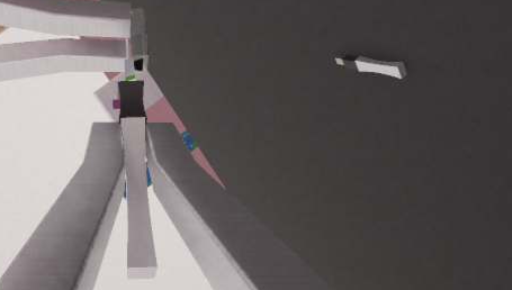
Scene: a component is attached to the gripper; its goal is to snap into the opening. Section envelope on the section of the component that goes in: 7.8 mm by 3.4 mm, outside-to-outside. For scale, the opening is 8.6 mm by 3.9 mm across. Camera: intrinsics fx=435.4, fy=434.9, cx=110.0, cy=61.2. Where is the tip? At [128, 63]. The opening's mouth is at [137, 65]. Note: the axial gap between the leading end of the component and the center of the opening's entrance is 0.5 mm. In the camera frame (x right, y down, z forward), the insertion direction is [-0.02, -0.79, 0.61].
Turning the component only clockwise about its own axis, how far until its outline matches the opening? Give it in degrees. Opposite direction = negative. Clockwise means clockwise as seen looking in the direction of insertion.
+1.1
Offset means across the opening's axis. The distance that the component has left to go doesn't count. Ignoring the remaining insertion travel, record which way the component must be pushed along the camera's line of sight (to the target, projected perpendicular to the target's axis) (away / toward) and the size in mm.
Away, 2 mm
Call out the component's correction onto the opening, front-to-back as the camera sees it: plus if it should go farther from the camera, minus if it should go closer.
+2 mm
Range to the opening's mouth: 16.6 cm
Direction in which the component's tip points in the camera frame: [-0.02, -0.79, 0.61]
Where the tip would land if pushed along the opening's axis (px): [128, 62]
